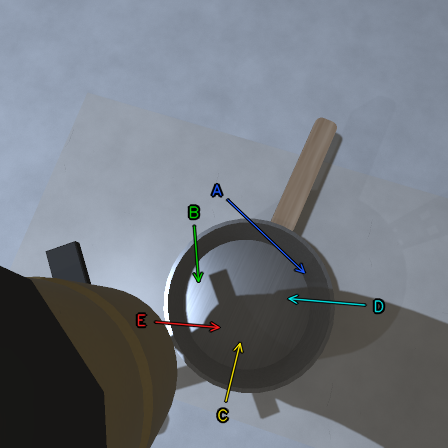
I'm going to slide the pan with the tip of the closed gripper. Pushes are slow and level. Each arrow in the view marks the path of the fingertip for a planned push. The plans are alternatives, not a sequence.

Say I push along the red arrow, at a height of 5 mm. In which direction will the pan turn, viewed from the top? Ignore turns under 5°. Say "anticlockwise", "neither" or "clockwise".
anticlockwise

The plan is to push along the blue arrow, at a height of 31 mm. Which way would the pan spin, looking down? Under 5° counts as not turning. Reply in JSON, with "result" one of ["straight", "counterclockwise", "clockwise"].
{"result": "clockwise"}
